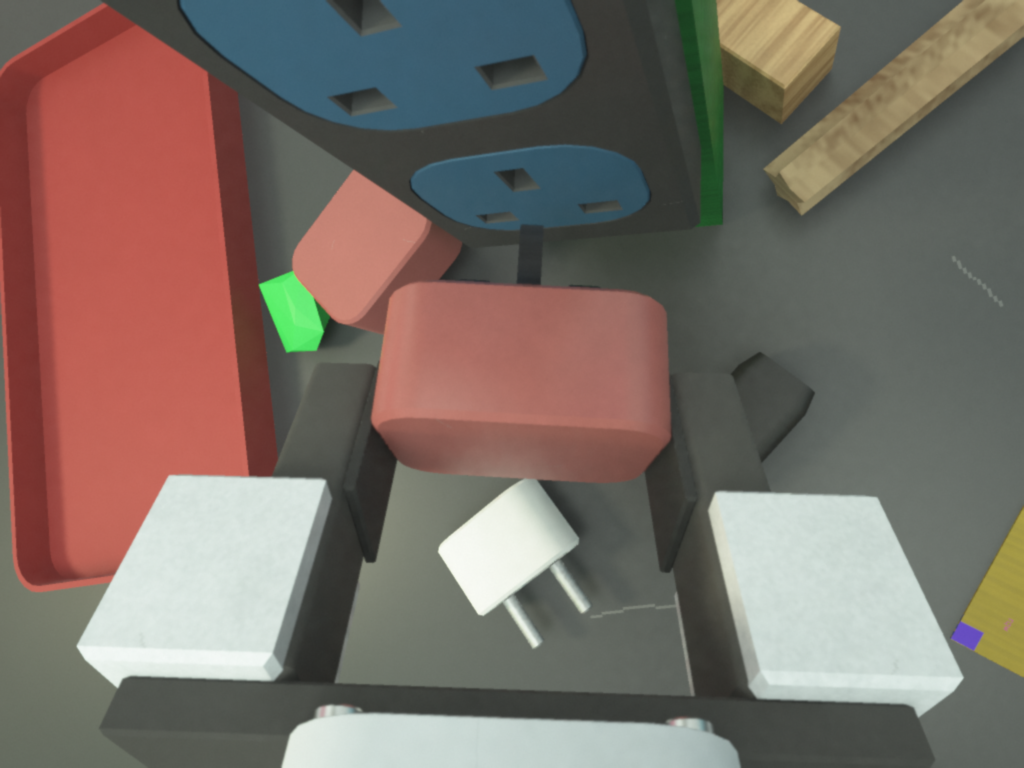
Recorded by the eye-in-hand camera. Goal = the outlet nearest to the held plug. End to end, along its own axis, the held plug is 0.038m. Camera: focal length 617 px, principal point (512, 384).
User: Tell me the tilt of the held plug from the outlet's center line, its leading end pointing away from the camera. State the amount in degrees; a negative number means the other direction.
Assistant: 18
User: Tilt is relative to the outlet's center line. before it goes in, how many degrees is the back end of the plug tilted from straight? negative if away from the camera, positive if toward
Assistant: +18°
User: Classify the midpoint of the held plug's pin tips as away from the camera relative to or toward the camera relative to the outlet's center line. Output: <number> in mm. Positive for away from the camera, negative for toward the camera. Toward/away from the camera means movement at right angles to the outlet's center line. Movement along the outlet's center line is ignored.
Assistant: 0.3
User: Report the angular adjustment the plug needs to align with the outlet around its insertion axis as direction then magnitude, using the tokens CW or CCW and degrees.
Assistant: CCW 20
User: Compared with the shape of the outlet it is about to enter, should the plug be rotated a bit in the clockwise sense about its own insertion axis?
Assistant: No
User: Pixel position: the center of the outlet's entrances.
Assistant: (531, 195)
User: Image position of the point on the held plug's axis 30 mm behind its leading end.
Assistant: (521, 410)
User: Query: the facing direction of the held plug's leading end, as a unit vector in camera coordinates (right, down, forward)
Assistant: [0.06, -0.93, 0.37]
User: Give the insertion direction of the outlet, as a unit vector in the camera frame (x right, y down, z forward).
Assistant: [0.03, -1.00, 0.07]
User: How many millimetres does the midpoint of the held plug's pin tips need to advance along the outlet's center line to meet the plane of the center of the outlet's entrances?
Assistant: 12.4 mm
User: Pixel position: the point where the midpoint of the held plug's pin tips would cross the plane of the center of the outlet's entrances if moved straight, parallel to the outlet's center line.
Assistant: (532, 196)
